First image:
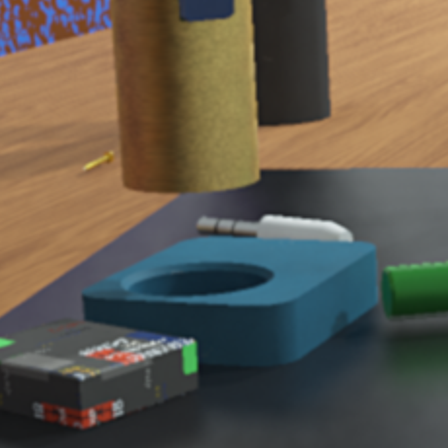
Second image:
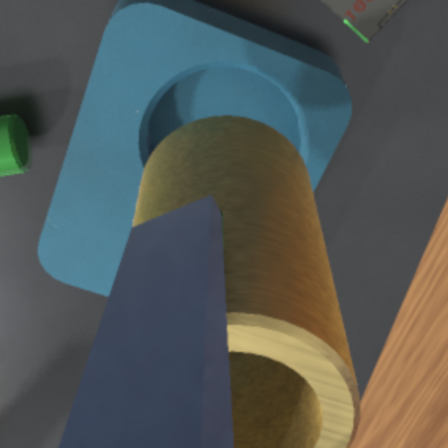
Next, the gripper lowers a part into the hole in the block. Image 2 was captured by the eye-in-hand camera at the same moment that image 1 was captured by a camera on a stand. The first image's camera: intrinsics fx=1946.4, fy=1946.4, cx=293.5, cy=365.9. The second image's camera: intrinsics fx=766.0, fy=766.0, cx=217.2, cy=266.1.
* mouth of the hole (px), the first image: (197, 278)
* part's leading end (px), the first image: (191, 180)
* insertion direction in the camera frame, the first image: [0.05, 0.96, 0.26]
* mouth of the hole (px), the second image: (224, 145)
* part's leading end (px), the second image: (225, 196)
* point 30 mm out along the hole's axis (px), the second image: (225, 200)
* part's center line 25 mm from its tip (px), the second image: (226, 254)
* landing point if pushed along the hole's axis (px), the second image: (224, 145)
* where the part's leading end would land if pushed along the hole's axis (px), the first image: (197, 278)
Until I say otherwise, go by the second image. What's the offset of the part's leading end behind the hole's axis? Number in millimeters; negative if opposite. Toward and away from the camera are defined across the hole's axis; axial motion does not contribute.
0
